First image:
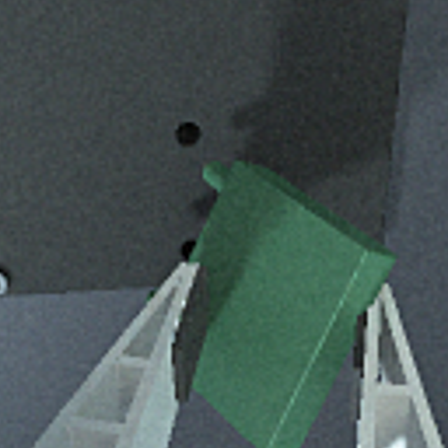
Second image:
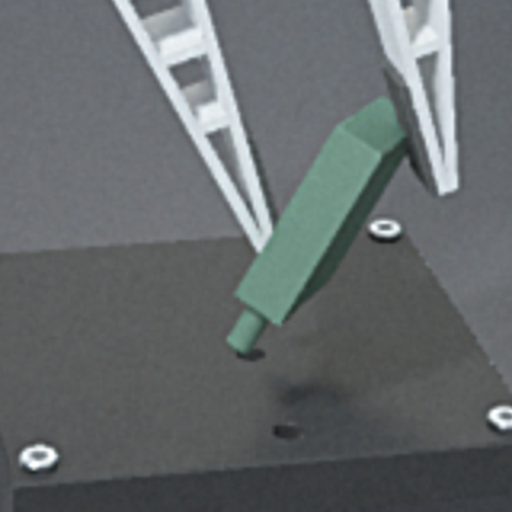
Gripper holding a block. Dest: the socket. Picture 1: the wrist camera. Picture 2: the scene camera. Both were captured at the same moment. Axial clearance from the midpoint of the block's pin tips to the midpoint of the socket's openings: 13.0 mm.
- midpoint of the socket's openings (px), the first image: x=189, y=194
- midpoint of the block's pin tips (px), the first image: x=181, y=234
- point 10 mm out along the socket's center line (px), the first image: x=193, y=220
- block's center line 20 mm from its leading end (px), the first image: x=239, y=284
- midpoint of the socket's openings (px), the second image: x=268, y=391
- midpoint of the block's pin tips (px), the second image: x=257, y=331
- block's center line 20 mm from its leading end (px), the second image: x=311, y=241
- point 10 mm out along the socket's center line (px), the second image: x=269, y=342
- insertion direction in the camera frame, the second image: [-0.01, 0.98, 0.20]
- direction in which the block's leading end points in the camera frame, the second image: [-0.50, 0.86, 0.10]
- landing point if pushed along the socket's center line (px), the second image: x=255, y=395
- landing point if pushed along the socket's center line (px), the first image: x=177, y=200
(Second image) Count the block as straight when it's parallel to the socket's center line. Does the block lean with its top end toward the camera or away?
away
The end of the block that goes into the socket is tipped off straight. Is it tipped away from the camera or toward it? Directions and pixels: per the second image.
toward
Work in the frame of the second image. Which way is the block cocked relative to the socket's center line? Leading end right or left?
left
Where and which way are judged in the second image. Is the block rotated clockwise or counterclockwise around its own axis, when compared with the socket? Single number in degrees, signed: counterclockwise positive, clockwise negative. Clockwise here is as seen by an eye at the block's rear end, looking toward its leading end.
-31
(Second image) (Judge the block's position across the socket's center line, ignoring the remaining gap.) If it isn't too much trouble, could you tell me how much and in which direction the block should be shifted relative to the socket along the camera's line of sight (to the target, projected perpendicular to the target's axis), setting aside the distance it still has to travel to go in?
1.9 mm away from the camera
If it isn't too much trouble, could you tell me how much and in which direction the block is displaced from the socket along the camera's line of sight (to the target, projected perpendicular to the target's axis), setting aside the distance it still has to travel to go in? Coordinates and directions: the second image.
1.9 mm toward the camera
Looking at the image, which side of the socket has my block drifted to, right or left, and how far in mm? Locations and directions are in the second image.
Left, 2.4 mm
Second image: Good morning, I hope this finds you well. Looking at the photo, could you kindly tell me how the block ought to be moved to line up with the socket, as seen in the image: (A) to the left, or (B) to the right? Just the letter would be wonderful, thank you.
B
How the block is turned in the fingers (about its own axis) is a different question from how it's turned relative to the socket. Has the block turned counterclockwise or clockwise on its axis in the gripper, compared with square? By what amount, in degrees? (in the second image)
32 deg clockwise
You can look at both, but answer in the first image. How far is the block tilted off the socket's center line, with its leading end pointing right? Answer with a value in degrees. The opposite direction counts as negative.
-30
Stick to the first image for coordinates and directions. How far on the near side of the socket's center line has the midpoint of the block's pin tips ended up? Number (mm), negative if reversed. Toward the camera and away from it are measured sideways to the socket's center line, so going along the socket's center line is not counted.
-1.0
